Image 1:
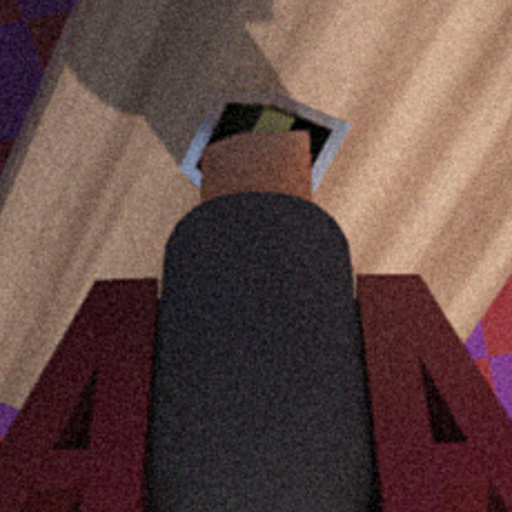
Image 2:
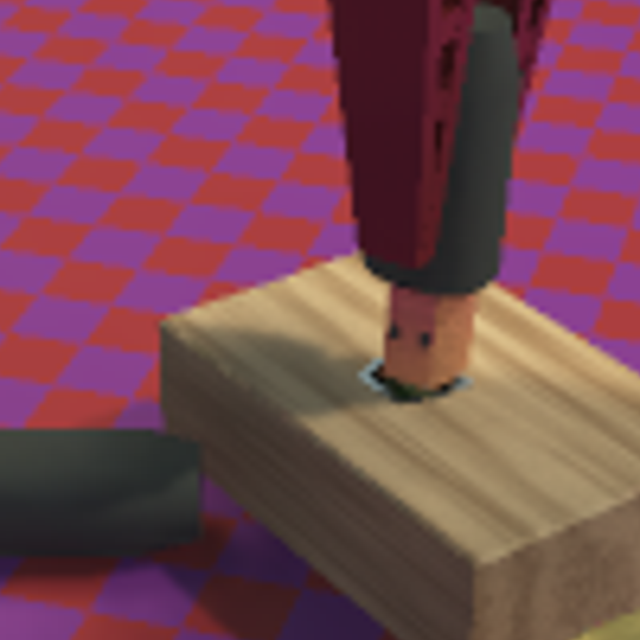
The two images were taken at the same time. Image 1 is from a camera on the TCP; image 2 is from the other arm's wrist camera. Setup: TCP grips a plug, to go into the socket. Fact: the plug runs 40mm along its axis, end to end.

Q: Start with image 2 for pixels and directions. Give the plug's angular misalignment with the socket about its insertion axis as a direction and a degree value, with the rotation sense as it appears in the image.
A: anticlockwise 25.3 deg
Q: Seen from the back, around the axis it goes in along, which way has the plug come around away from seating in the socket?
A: Counterclockwise
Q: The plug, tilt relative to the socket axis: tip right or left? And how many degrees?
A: 2.9° left
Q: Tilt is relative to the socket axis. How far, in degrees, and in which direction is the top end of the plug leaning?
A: 2.9° to the right
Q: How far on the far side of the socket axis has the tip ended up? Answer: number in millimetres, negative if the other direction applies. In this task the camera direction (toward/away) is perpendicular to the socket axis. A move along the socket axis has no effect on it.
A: -0.7
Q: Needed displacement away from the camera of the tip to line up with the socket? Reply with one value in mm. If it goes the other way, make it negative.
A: 0.7
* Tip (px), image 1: (255, 179)
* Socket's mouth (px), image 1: (259, 155)
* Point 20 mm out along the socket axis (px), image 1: (243, 322)
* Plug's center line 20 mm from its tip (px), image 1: (258, 359)
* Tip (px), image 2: (420, 369)
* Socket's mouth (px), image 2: (411, 377)
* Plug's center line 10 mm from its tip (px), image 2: (428, 286)
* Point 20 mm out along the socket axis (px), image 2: (417, 210)
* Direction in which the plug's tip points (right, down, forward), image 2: [-0.06, 0.87, 0.50]
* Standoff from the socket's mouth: 1.4 mm
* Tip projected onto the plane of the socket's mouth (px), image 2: (420, 380)
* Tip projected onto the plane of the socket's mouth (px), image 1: (256, 169)
